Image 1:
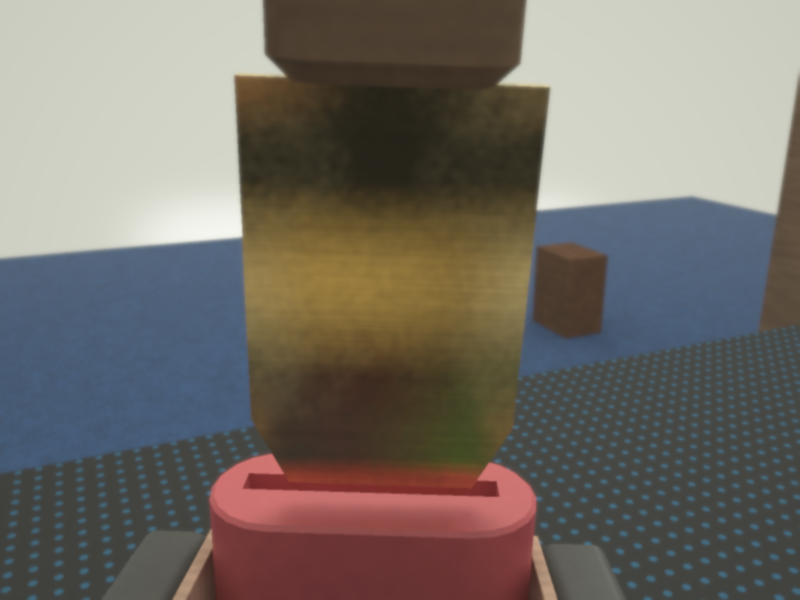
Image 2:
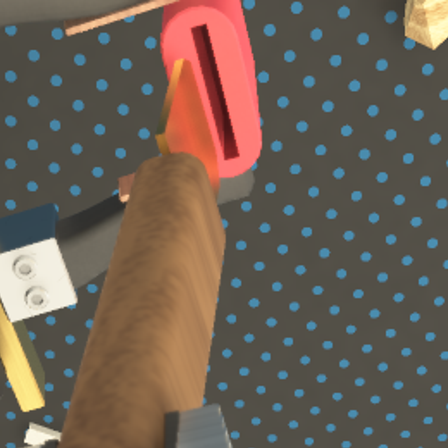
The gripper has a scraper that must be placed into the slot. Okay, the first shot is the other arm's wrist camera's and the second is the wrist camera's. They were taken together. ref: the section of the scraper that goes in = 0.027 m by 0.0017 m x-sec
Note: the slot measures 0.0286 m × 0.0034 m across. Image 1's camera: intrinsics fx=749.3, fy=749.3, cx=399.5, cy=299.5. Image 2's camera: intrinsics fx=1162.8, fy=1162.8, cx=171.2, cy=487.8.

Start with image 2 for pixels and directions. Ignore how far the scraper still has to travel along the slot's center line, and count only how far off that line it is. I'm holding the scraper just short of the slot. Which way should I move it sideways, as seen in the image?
Right.
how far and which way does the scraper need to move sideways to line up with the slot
3 mm right
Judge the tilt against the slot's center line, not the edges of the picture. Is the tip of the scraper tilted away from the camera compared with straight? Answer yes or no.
no
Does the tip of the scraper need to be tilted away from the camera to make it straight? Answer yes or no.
yes
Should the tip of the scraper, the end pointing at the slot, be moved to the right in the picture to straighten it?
No
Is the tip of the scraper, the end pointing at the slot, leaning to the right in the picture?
Yes
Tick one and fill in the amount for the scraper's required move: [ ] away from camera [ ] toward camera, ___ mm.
Toward camera, 2 mm
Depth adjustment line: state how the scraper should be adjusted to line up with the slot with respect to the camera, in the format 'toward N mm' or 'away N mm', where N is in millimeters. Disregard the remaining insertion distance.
toward 2 mm
